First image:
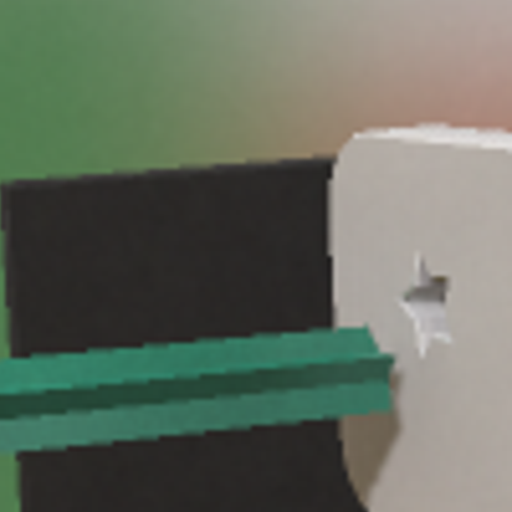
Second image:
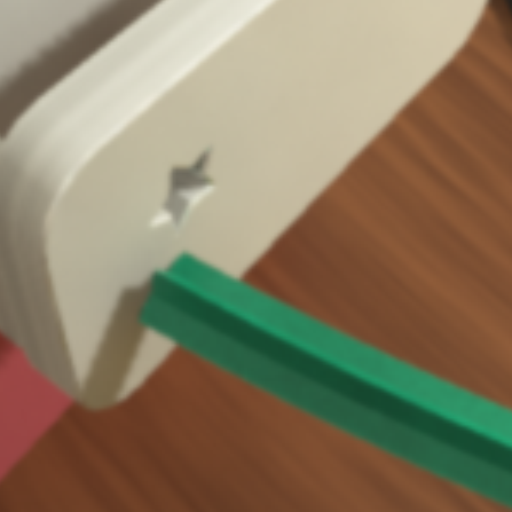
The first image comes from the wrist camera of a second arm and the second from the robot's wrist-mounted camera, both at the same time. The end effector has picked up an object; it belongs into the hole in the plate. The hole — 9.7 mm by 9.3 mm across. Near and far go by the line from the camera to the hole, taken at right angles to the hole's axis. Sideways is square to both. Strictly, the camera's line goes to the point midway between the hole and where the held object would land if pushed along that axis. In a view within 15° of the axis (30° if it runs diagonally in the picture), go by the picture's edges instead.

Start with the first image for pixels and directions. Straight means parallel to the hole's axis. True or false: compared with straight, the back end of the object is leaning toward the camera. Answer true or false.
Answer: true
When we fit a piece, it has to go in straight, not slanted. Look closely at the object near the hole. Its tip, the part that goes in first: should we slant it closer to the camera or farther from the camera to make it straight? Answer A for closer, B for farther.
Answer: A
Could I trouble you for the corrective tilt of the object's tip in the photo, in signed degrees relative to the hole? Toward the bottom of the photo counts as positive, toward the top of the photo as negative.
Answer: -2°
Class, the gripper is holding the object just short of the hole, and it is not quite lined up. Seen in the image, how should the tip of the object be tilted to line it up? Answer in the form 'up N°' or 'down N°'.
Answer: up 2°
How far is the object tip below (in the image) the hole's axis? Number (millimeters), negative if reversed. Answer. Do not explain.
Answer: 6.0
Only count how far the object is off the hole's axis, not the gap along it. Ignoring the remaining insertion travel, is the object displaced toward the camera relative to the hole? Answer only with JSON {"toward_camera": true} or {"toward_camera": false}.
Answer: {"toward_camera": false}
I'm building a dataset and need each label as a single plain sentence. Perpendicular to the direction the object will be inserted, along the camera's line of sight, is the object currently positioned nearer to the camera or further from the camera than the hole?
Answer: It is positioned further from the camera.
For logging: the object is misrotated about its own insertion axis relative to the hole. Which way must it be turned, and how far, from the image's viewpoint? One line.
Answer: counterclockwise 8 degrees
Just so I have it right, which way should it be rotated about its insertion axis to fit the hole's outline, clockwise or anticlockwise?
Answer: Anticlockwise
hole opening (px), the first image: (426, 305)
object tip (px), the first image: (377, 373)
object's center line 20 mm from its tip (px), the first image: (207, 390)
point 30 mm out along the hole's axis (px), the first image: (150, 340)
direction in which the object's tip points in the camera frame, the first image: [0.83, -0.08, 0.55]
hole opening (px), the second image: (186, 192)
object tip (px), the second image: (160, 290)
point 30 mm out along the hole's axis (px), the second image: (434, 353)
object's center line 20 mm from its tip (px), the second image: (330, 380)
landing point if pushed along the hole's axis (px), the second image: (145, 279)
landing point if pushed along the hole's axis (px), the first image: (393, 371)
